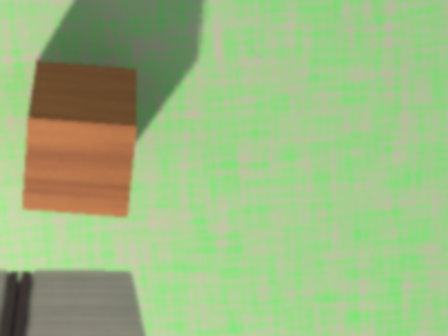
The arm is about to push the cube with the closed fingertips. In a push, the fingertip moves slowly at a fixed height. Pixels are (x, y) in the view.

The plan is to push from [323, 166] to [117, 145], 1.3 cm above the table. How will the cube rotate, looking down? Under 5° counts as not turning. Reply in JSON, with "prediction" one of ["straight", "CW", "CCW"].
{"prediction": "straight"}
